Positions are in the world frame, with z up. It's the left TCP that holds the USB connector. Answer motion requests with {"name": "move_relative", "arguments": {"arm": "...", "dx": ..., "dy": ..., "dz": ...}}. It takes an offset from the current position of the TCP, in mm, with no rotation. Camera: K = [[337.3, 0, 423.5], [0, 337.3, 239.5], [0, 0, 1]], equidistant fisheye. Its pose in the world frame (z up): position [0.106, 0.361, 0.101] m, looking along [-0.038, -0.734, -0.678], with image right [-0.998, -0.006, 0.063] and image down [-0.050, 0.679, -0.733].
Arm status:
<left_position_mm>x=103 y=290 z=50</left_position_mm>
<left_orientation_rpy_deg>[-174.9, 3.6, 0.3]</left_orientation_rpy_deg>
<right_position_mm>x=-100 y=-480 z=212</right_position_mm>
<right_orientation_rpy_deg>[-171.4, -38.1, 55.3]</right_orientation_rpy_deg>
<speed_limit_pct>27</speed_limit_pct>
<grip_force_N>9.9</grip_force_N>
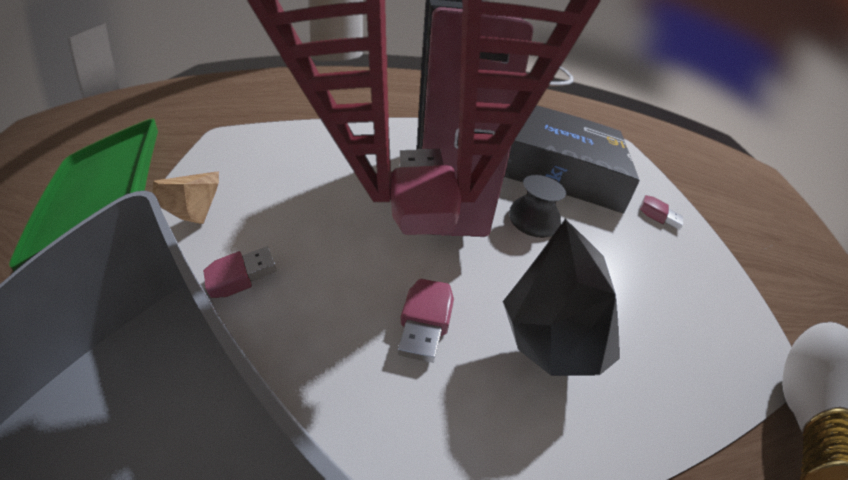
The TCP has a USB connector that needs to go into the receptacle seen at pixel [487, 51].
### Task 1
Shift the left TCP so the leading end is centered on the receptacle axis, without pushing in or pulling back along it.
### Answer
{"name": "move_relative", "arguments": {"arm": "left", "dx": -18, "dy": 0, "dz": 31}}
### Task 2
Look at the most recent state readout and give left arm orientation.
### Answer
[-174.9, 3.6, 0.3]
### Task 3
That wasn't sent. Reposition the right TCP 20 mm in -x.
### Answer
{"name": "move_relative", "arguments": {"arm": "right", "dx": -20, "dy": 0, "dz": 0}}
